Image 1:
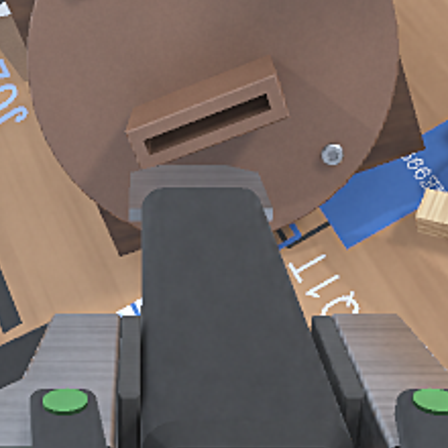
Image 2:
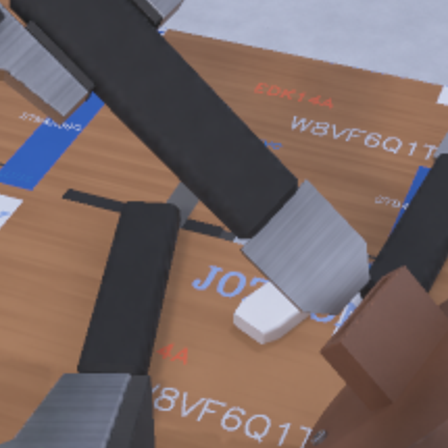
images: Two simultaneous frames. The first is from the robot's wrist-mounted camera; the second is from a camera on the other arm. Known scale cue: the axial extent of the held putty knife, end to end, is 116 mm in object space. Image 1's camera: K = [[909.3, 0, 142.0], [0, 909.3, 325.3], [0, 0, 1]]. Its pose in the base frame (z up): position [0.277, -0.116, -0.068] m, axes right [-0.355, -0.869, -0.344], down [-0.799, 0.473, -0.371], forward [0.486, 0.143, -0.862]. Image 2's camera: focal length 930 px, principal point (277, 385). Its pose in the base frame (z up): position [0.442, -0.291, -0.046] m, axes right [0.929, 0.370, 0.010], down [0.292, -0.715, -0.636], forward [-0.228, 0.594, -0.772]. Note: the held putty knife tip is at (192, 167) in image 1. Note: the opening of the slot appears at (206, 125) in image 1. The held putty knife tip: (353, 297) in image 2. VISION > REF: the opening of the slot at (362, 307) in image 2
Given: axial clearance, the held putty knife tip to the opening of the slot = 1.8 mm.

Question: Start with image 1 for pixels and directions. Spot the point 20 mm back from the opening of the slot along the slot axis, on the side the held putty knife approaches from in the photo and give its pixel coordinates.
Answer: (205, 152)
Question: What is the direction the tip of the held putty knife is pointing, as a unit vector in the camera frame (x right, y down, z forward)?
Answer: [0.00, -0.43, 0.90]
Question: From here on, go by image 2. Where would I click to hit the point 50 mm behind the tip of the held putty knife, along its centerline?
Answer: (224, 164)
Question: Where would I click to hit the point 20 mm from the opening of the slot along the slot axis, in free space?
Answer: (313, 250)
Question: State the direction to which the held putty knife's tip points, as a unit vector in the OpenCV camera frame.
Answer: [0.69, 0.67, 0.25]
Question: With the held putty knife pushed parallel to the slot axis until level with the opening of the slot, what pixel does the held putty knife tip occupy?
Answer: (357, 302)
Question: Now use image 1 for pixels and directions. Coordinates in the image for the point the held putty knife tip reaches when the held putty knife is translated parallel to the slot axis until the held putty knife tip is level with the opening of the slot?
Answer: (192, 164)
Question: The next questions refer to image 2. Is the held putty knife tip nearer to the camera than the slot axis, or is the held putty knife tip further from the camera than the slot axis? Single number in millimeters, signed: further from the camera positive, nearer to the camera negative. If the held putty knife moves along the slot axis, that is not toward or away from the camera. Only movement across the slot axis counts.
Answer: +9.2
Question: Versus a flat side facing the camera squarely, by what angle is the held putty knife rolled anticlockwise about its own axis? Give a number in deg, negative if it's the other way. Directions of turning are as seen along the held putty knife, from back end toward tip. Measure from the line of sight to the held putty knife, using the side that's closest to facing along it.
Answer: +17
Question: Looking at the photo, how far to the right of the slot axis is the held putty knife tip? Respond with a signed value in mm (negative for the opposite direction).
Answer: -0.1
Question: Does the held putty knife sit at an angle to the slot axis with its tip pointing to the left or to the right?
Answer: Right
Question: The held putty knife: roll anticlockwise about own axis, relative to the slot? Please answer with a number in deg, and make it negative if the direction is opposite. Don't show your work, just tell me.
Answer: -22
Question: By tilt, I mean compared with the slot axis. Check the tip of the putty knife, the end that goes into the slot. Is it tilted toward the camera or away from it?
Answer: Away from it
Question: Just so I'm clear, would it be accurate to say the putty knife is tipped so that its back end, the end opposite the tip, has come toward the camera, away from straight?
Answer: Yes
